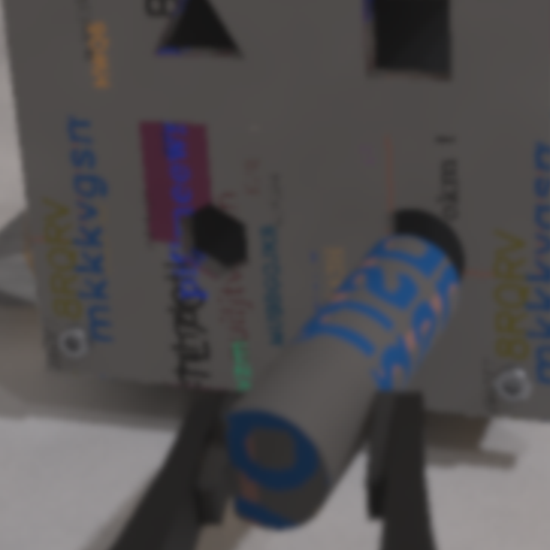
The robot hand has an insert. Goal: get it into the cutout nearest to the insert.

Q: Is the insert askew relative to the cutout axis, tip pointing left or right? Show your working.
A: Tip at (407, 285)
30 mm back along its center line: (310, 412)
If it were straight, that would be at (322, 411)
The difference has a component of 12.8 px left
At about 10.0 px/mm, that's 12.8 / 10.0 = 1.3 mm
Its rear end leans asin(1.3 / 30) = 2° that way, so its tip points right
Answer: Right
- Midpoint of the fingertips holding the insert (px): (311, 410)
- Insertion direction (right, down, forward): [0.25, -0.30, 0.92]
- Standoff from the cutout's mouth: 9.8 mm
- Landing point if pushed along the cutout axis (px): (430, 252)
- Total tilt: 2°
